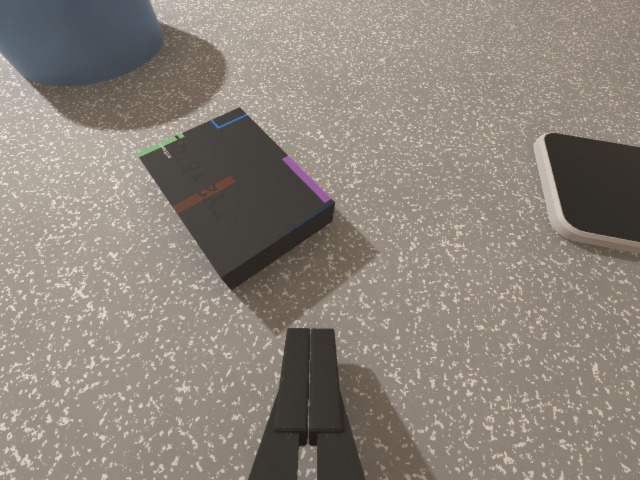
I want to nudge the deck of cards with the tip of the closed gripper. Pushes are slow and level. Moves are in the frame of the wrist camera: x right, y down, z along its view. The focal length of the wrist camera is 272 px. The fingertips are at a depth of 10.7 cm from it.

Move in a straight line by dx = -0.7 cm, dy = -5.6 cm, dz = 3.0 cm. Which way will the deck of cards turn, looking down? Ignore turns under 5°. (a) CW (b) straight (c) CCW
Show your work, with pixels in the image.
The push goes from [310, 334] to [298, 203].
In the image, it goes mostly up.
The center of mass is at [236, 188].
The push's line passes right of the center of mass.
Pushing up, right of the center of mass, turns it counterclockwise.
Answer: c
